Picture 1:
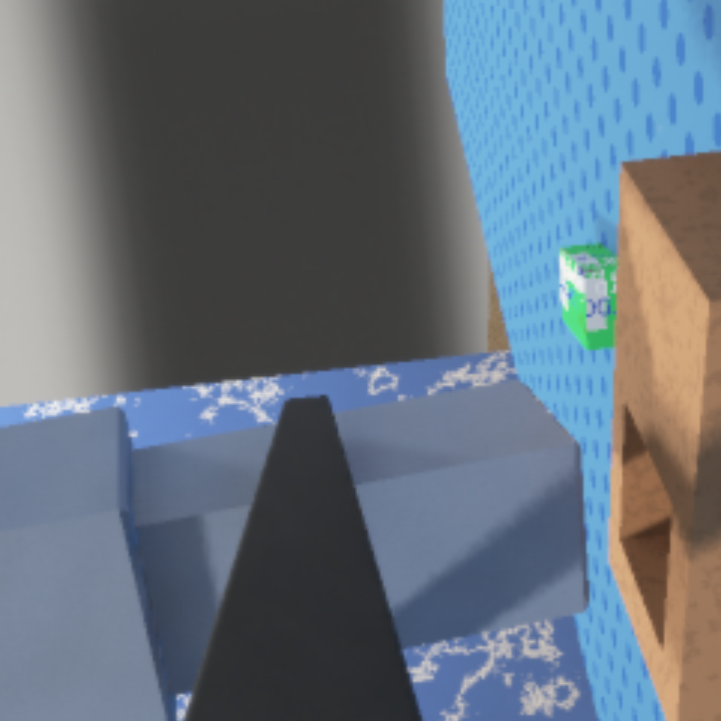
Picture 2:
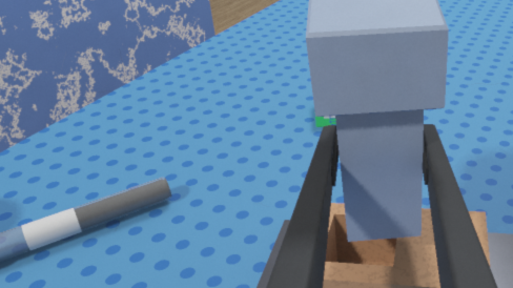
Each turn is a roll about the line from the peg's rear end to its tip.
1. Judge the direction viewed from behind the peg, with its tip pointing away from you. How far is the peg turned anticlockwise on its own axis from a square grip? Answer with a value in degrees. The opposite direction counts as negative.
+3

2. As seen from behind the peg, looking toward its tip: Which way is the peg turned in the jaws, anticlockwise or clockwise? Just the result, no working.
anticlockwise

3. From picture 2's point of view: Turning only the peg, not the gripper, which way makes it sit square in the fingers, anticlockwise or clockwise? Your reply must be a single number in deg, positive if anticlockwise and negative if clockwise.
-3
